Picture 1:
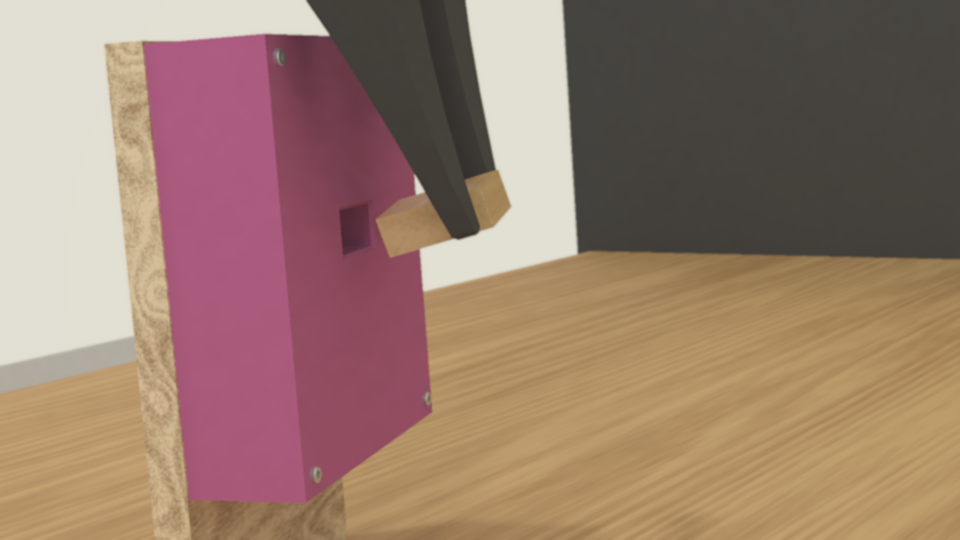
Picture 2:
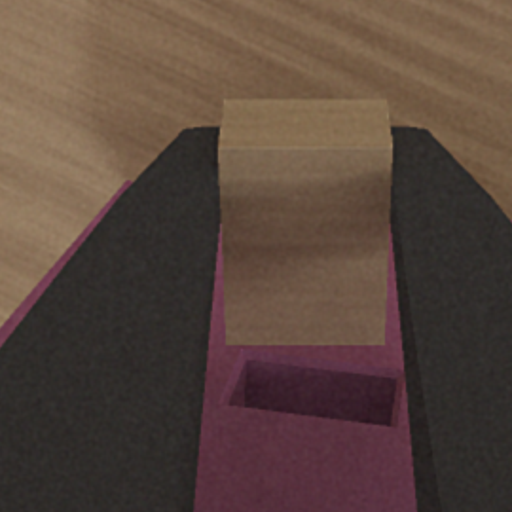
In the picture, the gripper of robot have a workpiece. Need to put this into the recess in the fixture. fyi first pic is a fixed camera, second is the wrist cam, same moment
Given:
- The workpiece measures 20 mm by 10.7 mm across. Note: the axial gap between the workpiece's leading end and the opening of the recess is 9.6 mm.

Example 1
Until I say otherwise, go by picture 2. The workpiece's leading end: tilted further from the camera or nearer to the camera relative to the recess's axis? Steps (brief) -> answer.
If it were straight, the workpiece would be seen about 62° from end-on
It's seen about 48° from end-on
Its back end leans 62 - 48 = 14° nearer to the camera, so its leading end points further from the camera
So: further
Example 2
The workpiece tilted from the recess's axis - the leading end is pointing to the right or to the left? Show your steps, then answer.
Leading end at [305, 316]
20 mm back along its center line: [305, 190]
If it were straight, that would be at [312, 172]
The difference has a component of 5.6 px to the left
At about 8.05 px/mm, that's 5.6 / 8.05 = 0.7 mm
Its back end leans asin(0.7 / 20) = 2° that way, so its leading end points to the right
So: right
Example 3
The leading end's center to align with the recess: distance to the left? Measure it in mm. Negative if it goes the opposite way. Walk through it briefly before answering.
Leading end at [305, 316], recess at [314, 386]
Gap along the axis ≈ 9.6 mm
Pushed straight in, it lands at [302, 382]
Its miss has a component of 12.7 px to the left
Scale that way ≈ 7.58 px/mm
Offset = 12.7 / 7.58 = 1.7 mm
So: -1.7
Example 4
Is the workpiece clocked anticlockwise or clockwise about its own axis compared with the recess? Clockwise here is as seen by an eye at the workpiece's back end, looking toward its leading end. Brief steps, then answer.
Across its leading end, its midline runs from [228, 316] to [381, 316]
Matched to the recess, that would run from [230, 307] to [381, 325]
So it's rolled about 10° anticlockwise
So: anticlockwise
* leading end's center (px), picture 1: [394, 228]
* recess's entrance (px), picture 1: [358, 228]
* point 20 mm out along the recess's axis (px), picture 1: [428, 226]
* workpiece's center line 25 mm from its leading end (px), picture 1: [479, 202]
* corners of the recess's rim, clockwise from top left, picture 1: [340, 211], [371, 202], [374, 245], [344, 255]
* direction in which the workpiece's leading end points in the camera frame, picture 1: [-0.91, 0.26, 0.33]
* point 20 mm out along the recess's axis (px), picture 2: [321, 245]
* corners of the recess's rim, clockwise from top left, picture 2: [246, 353], [398, 372], [390, 422], [226, 400]
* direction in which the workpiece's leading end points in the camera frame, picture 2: [0.00, 0.89, 0.45]
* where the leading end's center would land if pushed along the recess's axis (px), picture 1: [360, 229]
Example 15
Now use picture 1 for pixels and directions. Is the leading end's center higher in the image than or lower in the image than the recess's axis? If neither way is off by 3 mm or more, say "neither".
neither
